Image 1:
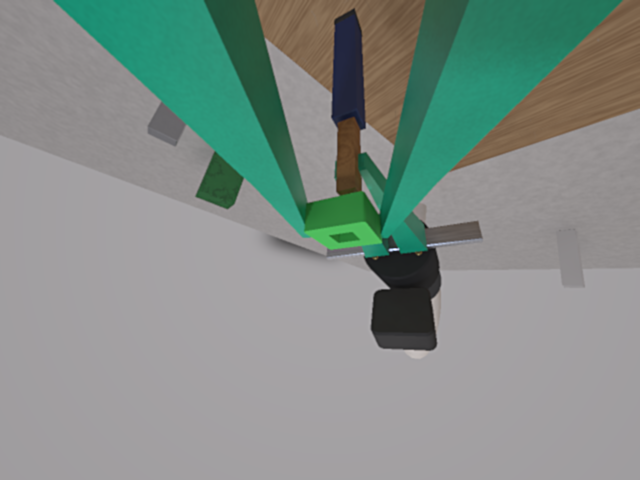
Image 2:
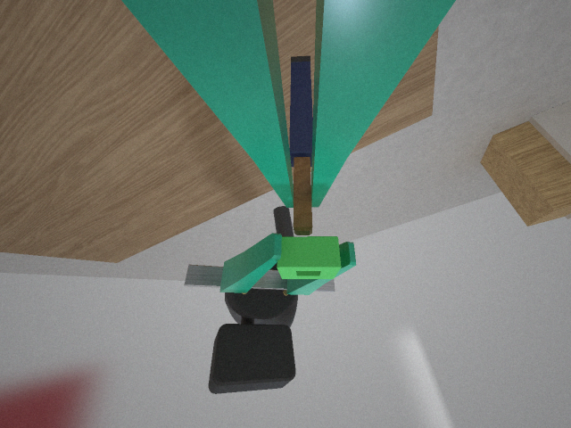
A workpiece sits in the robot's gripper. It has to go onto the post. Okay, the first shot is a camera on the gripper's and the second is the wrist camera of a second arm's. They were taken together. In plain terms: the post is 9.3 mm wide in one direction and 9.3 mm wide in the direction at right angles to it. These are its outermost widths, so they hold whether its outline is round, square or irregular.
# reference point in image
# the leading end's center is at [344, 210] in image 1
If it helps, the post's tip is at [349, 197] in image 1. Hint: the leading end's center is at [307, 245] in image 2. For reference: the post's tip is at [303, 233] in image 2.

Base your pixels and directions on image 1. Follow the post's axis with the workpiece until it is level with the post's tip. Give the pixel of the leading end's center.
[344, 198]
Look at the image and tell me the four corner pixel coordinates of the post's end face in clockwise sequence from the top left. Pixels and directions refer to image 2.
[296, 231], [309, 230], [309, 235], [297, 235]
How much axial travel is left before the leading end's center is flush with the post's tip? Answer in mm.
6 mm
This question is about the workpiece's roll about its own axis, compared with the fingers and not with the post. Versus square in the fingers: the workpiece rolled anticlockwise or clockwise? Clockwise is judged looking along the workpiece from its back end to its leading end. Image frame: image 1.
Anticlockwise
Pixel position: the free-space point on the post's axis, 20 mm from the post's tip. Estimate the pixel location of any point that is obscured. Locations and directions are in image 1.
[349, 238]
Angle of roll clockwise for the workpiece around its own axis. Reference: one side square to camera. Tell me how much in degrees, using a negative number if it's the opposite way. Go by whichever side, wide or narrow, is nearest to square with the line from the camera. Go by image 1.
-22
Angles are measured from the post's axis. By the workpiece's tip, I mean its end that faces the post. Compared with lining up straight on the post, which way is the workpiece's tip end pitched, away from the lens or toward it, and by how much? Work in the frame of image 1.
Toward the lens, 2°
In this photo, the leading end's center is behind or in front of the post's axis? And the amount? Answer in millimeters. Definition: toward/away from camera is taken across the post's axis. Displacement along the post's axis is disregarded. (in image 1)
0 mm
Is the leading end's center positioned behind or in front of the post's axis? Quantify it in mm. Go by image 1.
0 mm
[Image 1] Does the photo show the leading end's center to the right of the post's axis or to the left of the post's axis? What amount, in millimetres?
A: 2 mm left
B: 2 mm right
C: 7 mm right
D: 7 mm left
A
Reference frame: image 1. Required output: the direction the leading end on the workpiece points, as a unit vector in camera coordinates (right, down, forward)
[0.01, -0.92, 0.38]
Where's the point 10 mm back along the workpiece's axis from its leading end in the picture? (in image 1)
[344, 230]
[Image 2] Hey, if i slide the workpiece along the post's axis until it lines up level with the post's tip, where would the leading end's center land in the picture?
[307, 233]
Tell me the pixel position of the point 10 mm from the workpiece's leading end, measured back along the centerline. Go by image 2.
[308, 266]
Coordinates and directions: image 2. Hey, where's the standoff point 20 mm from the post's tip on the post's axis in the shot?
[303, 274]
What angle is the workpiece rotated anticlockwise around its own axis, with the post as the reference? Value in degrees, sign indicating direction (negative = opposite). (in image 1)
-1
